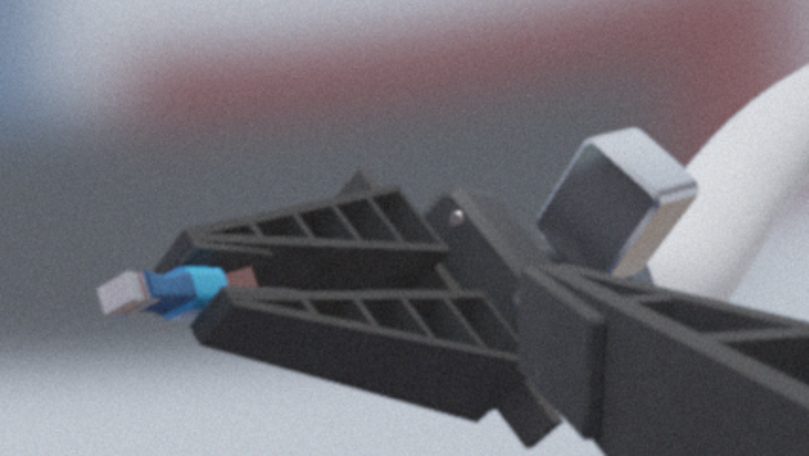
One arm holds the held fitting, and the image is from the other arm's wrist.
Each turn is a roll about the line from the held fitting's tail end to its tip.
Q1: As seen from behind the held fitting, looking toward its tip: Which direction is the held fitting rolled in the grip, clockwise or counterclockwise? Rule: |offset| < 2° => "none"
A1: counterclockwise

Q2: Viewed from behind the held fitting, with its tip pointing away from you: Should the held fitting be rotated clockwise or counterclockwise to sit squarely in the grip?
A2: clockwise

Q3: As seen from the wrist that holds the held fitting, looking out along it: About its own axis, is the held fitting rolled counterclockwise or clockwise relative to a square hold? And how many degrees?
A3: 21° counterclockwise

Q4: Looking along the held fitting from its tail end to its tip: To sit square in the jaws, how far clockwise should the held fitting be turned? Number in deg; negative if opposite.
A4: +21
